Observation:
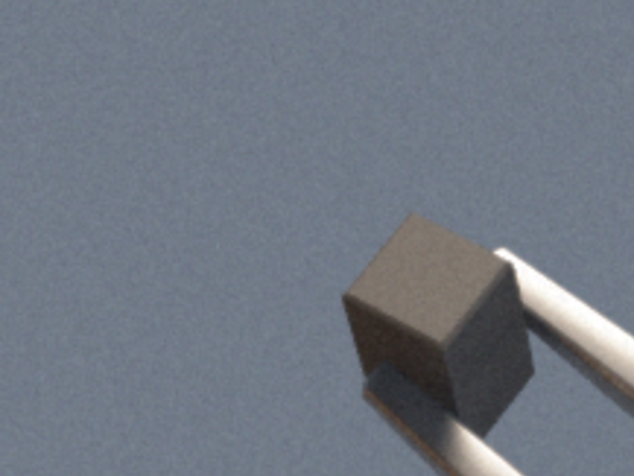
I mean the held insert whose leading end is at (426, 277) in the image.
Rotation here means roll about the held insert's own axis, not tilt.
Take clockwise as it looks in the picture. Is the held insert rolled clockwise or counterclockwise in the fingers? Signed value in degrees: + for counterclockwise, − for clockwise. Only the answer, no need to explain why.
7
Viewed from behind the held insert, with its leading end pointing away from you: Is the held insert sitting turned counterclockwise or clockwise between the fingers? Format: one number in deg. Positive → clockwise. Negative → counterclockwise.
7
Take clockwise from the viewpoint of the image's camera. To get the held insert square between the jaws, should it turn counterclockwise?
No
